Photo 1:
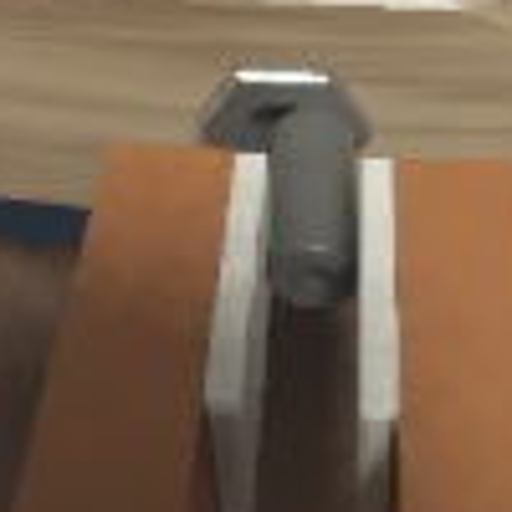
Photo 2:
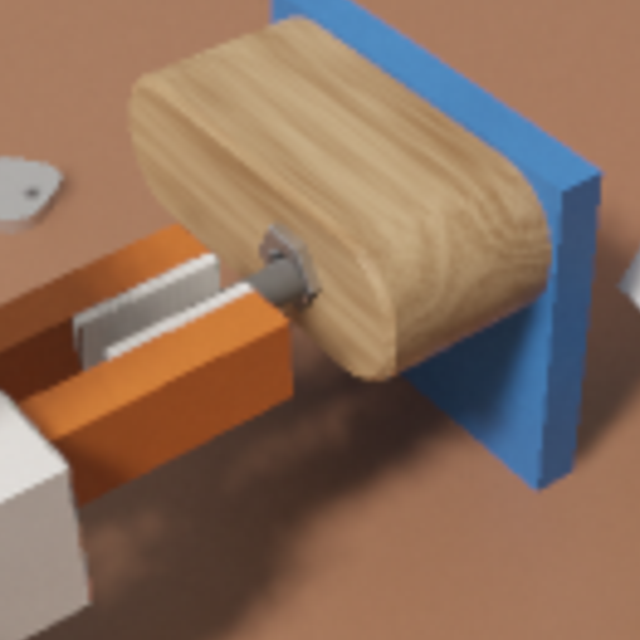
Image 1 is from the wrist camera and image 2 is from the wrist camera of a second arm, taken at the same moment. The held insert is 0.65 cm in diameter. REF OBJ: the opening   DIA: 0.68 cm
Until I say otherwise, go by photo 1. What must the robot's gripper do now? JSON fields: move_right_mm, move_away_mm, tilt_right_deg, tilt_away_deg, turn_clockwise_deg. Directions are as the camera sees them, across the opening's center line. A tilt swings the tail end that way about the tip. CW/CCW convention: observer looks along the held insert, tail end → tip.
{"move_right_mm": -2.3, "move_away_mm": 0.2, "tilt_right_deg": -3, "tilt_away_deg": 0, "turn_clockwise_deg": 0}
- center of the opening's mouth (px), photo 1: (283, 135)
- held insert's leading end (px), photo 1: (311, 139)
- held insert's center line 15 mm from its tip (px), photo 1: (313, 268)
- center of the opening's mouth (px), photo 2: (282, 270)
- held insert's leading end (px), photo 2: (290, 278)
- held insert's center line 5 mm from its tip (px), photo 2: (263, 292)
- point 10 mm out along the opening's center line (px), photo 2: (227, 296)
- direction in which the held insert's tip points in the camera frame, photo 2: [0.75, -0.46, 0.48]
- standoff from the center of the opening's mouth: 0.3 mm
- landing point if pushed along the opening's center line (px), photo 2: (291, 277)
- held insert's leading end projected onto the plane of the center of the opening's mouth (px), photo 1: (311, 137)
